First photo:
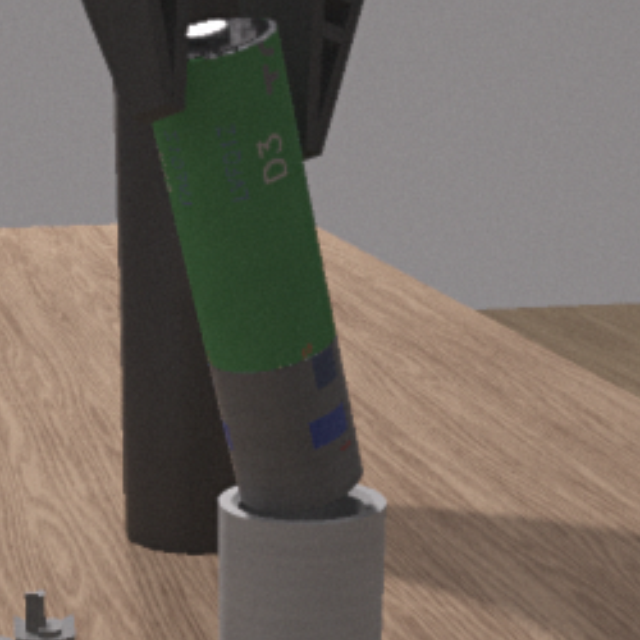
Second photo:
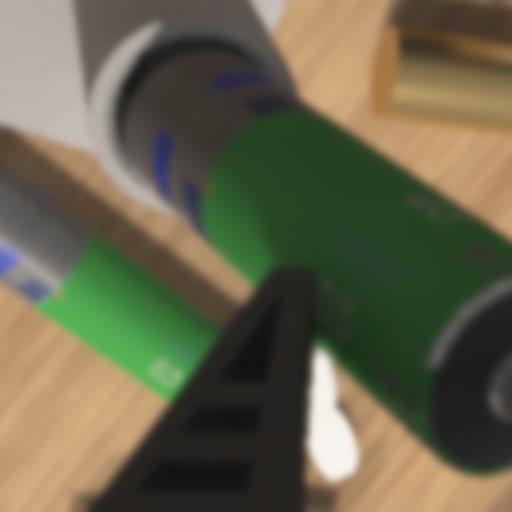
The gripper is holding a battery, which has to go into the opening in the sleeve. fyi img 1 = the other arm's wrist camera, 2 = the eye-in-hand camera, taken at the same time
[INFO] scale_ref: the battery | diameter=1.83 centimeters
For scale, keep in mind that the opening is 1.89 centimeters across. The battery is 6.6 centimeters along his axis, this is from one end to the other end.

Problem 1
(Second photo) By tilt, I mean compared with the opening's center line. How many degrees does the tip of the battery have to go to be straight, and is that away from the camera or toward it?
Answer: 5°, away from the camera

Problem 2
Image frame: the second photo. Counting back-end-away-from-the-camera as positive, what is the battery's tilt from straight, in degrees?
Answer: 5 degrees

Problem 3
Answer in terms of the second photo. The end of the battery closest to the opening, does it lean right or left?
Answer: It leans left.

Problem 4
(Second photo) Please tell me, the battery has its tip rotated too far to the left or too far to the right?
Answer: Too far to the left.
